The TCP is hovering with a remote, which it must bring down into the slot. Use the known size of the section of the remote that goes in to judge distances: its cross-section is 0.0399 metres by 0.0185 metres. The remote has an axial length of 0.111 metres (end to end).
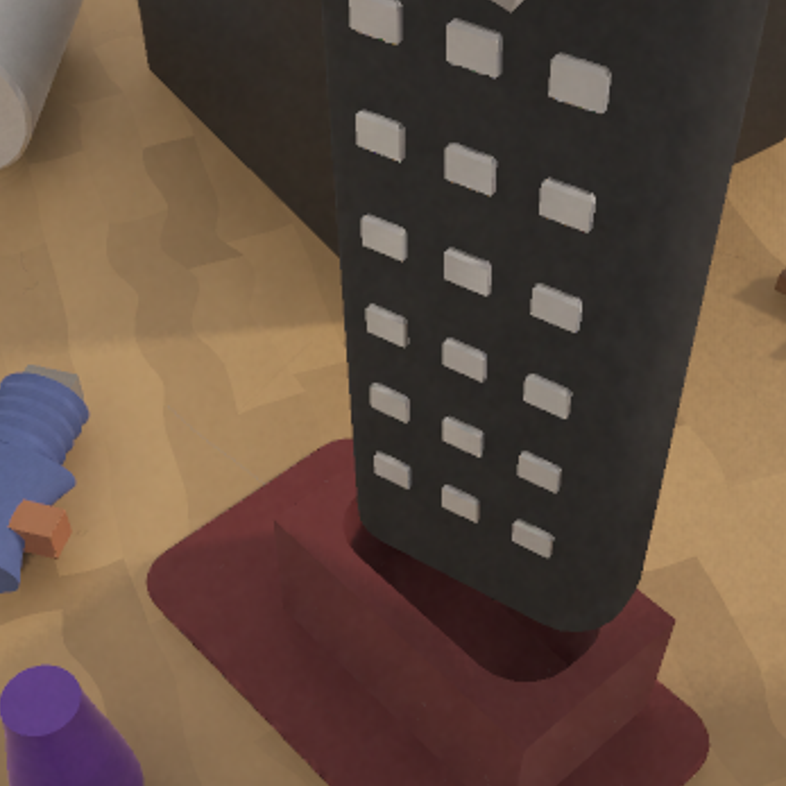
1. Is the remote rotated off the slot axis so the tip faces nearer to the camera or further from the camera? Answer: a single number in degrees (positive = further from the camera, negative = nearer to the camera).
-0.7

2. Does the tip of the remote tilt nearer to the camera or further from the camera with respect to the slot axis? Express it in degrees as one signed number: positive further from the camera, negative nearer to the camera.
-0.7

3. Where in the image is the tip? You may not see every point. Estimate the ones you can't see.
(496, 537)

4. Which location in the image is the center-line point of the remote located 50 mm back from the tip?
(515, 243)

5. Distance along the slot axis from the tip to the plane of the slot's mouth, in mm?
12.5 mm

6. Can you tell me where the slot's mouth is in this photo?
(468, 568)

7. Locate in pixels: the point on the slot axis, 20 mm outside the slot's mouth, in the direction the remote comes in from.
(476, 480)

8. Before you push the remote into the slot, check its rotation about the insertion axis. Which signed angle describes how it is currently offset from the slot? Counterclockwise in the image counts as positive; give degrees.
+13.8°

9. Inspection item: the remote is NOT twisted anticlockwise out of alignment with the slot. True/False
False

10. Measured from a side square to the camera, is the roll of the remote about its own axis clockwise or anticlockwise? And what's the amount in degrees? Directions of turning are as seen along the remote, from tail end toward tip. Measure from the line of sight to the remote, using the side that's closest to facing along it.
clockwise, 28.0°

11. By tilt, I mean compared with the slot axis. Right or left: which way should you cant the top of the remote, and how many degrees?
Right, 1.9 degrees

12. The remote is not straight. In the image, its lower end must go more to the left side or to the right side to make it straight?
left

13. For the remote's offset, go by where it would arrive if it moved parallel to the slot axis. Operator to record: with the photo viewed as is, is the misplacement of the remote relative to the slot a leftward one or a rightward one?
Rightward

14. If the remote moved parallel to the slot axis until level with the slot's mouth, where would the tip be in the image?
(489, 590)

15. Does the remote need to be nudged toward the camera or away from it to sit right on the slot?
Away from it

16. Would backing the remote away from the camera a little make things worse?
No

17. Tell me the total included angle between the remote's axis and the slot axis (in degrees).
2.0°
